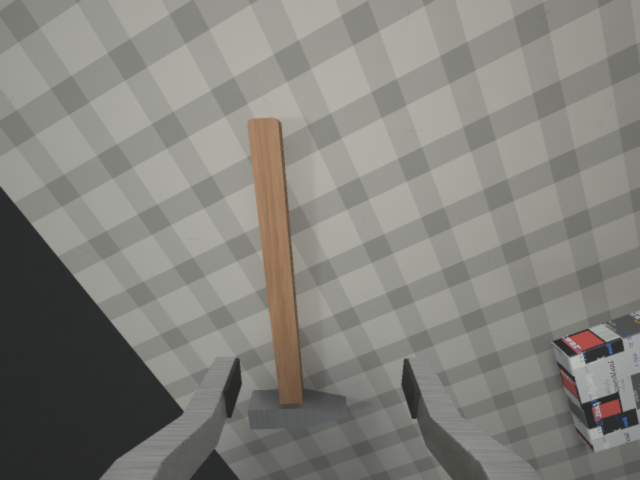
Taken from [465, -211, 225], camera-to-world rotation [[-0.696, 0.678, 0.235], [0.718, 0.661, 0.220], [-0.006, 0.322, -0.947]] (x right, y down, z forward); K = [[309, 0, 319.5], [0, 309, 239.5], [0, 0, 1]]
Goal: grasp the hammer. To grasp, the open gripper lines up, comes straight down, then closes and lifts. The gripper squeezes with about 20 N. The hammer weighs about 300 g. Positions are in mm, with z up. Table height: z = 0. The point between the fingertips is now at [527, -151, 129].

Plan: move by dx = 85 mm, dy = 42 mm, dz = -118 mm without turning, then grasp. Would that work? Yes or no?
Yes
